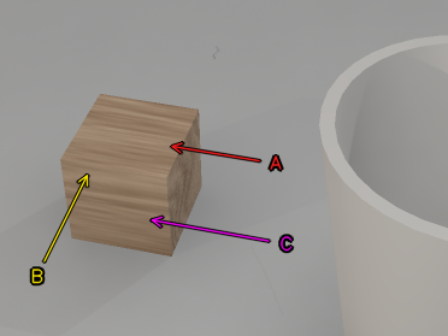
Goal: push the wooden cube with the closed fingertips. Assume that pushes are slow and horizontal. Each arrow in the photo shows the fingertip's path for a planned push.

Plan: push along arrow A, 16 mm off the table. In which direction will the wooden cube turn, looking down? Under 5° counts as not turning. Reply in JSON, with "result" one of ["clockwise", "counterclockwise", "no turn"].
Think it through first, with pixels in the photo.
The push goes from (259, 160) to (172, 146).
In the photo, it goes mostly left.
The center of mass is at (135, 173).
The push's line passes above the center of mass.
Pushing left, above the center of mass, turns it counterclockwise.
Answer: {"result": "counterclockwise"}
